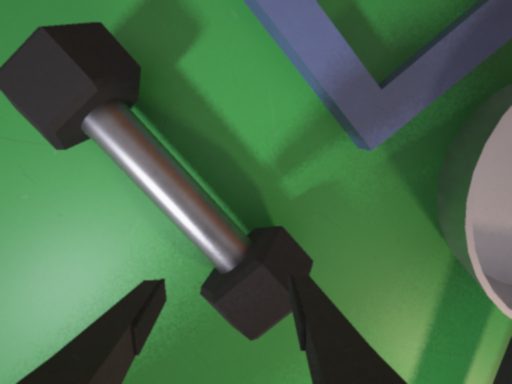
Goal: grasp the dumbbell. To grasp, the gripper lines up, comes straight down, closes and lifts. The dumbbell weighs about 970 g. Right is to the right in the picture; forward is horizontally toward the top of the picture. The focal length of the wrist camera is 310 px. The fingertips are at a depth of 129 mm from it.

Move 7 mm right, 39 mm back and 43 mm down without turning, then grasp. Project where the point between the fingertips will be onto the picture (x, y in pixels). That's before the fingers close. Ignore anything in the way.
(247, 311)

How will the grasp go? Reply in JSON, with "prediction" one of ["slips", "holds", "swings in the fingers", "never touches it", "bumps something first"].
{"prediction": "slips"}

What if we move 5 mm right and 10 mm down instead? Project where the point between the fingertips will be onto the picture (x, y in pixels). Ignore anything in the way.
(239, 276)

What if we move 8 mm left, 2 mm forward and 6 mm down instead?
(209, 276)

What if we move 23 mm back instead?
(228, 336)

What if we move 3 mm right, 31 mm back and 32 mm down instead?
(238, 310)

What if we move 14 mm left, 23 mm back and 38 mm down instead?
(209, 290)

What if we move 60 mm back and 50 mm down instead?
(236, 336)
